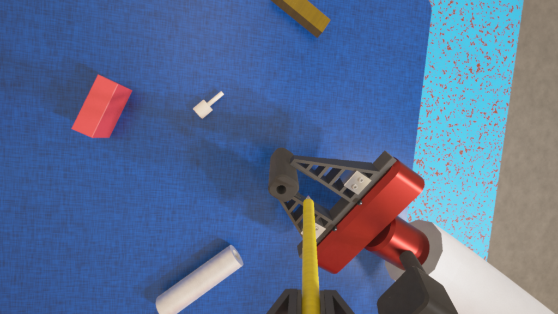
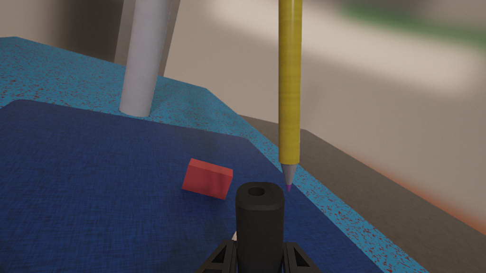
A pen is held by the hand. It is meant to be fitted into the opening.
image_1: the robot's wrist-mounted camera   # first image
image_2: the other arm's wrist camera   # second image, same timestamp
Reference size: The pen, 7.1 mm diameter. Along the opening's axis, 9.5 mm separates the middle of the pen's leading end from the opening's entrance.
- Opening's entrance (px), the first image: [281, 189]
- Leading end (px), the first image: [308, 195]
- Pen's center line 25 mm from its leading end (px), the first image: [308, 214]
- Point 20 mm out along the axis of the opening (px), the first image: [281, 204]
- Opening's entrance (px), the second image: [256, 190]
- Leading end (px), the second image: [288, 190]
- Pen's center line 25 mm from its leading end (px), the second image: [289, 120]
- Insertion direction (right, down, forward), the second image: [0.02, 0.95, 0.30]
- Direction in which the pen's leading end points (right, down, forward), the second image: [0.03, 0.98, 0.19]
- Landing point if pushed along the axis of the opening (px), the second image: [287, 213]
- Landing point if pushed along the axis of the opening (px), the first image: [306, 189]
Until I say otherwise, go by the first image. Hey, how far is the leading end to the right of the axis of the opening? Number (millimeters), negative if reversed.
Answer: 19
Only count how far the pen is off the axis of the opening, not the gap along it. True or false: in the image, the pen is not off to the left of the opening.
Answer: True
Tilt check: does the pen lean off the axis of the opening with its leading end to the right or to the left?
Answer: Right
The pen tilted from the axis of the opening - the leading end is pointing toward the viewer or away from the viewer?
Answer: Away
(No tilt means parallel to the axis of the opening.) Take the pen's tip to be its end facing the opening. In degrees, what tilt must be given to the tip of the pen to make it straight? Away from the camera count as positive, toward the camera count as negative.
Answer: -3°
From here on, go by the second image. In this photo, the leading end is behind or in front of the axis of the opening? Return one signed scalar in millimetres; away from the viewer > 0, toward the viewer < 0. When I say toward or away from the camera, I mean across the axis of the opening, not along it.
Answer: -15
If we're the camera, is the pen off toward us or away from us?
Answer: toward us
